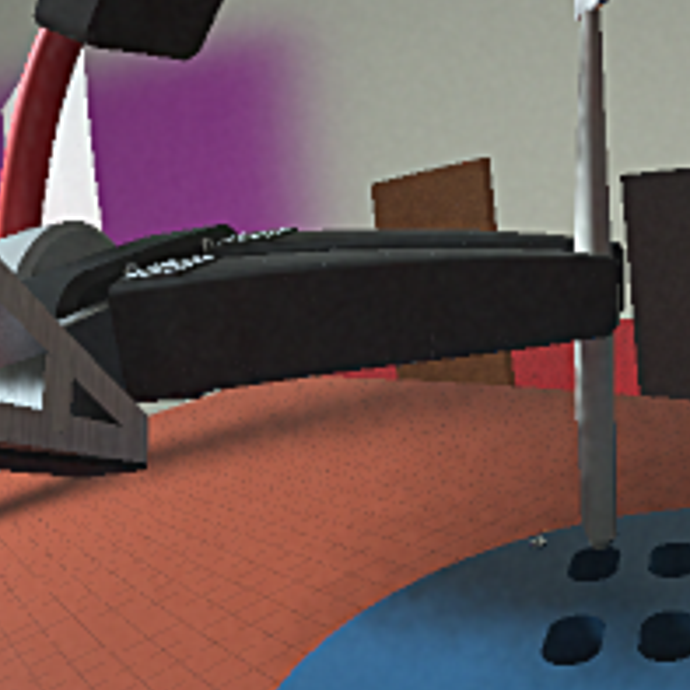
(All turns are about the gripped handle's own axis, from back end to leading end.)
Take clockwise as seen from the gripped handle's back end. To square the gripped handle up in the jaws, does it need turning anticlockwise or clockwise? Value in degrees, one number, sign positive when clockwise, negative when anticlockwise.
16
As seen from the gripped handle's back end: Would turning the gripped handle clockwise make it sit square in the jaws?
yes
